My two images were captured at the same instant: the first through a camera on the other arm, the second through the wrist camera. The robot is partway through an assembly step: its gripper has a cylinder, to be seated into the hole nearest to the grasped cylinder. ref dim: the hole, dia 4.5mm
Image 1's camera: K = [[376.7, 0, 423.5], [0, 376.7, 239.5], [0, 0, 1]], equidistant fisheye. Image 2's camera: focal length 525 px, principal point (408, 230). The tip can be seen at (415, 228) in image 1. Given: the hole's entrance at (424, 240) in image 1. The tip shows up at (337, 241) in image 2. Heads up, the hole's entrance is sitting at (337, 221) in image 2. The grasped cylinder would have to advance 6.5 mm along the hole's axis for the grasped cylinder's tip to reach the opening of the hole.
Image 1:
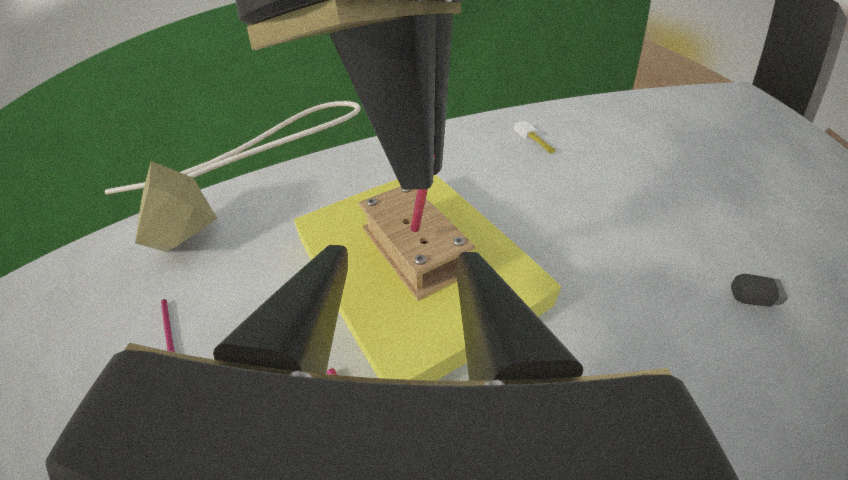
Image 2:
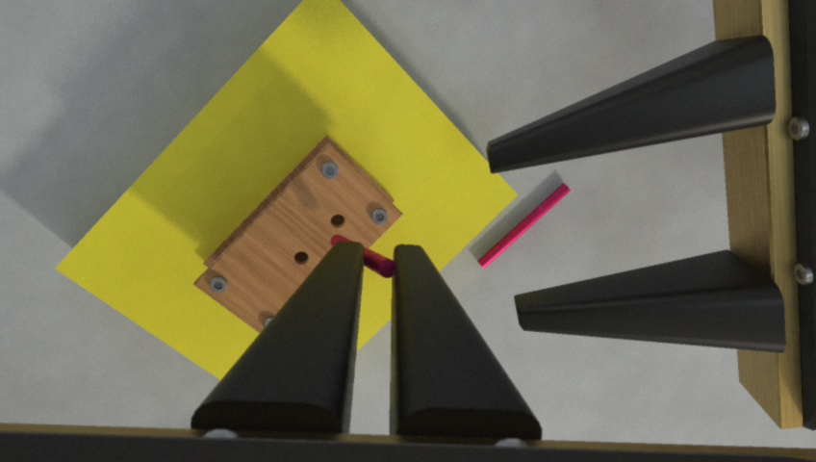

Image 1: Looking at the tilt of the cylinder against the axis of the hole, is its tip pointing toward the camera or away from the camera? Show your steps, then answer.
If it were straight, the cylinder would be seen about 48° from end-on
It's seen about 35° from end-on
Its rear end leans 48 - 35 = 13° toward the camera, so its tip points away from the camera
Final answer: Away
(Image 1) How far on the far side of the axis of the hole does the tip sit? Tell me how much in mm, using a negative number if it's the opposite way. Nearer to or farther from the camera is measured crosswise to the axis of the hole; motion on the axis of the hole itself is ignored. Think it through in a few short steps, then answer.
Image 1: tip at (415, 228), hole at (424, 240)
Image 2: tip at (337, 241), hole at (337, 221)
Let g be the gap along the axis, d the offset away from image 1's camera, and s the offset to the right in image 1
s ≈ -4.1 mm
In image 1 it looks 5.8 mm out along the axis: 0.72 g + 0.7 d + 0.01 s = 5.8
In image 2 it looks -1.4 mm across the axis (right is positive): -1.0 d - 0.1 s = -1.4
Solving: g = 6.4 mm, d = 1.8 mm
Final answer: +1.8
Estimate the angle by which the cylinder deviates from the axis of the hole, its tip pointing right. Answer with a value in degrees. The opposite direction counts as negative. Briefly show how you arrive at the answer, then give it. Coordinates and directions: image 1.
Tip at (415, 228)
20 mm back along its center line: (420, 201)
If it were straight, that would be at (413, 193)
The difference has a component of 6.6 px right
At about 2.35 px/mm, that's 6.6 / 2.35 = 2.8 mm
Its rear end leans asin(2.8 / 20) = 8° that way, so its tip points left
Final answer: -8
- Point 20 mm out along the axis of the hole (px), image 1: (423, 207)
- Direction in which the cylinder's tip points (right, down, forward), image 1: [-0.13, 0.54, 0.83]
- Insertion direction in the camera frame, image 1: [0.02, 0.72, 0.70]
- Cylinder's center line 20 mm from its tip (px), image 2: (354, 250)
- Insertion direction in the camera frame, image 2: [-0.18, -0.31, 0.93]
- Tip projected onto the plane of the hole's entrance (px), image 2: (336, 234)
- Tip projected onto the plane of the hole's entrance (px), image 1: (415, 238)
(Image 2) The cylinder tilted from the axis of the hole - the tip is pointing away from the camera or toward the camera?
Away
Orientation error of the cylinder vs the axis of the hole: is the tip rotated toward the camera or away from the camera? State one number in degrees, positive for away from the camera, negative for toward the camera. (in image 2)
+10
